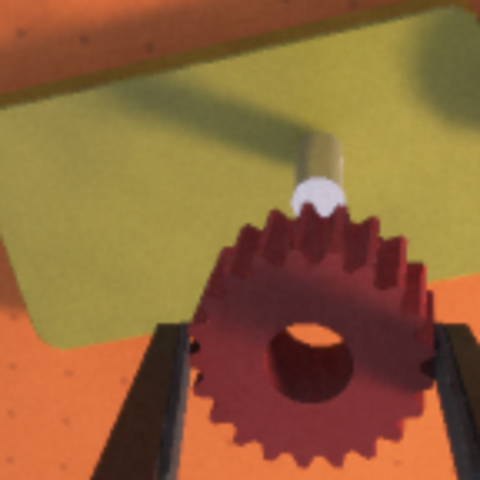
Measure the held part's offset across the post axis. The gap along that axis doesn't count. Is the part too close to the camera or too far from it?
Too close
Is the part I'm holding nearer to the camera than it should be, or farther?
It's nearer than it should be.
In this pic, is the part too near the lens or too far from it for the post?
Too near
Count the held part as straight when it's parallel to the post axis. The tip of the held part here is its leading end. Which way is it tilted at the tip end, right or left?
right
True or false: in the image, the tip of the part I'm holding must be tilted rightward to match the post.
False
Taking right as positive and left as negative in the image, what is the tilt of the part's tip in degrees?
5°
